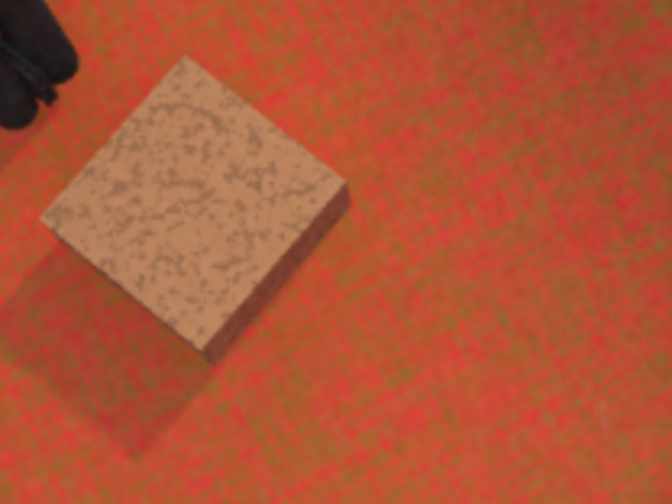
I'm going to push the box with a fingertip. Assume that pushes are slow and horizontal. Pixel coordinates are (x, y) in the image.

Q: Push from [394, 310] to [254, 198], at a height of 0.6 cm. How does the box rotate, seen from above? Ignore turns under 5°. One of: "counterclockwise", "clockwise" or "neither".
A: counterclockwise

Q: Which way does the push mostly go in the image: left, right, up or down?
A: left
